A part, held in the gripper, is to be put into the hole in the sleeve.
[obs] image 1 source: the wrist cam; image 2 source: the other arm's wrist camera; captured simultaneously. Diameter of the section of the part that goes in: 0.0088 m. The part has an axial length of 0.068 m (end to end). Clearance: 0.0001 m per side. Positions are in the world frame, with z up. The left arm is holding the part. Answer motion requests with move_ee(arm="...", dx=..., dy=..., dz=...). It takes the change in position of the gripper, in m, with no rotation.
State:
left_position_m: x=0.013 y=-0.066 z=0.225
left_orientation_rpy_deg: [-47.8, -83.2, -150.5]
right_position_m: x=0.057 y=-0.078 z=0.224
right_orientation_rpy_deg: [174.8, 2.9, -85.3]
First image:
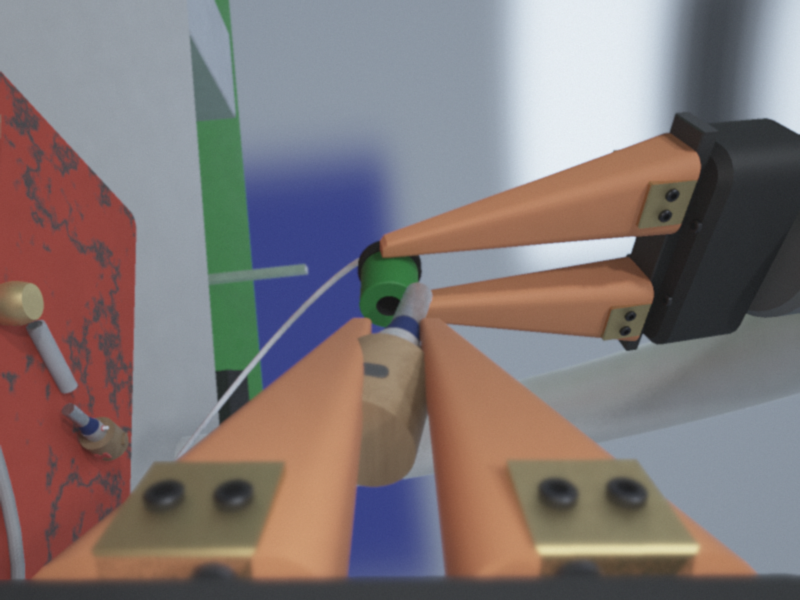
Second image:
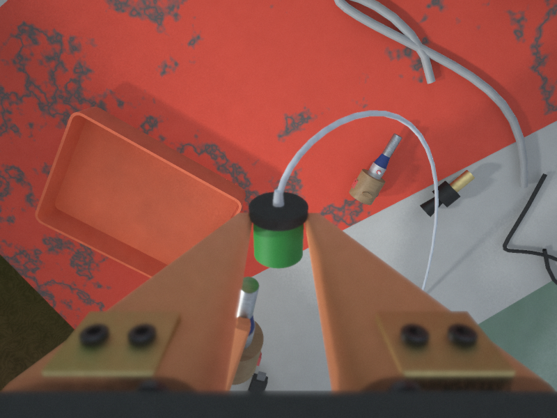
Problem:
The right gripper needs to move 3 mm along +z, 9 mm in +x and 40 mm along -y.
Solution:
move_ee(arm="right", dx=0.009, dy=-0.040, dz=0.003)
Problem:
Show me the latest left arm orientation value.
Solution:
[-47.8, -83.2, -150.5]
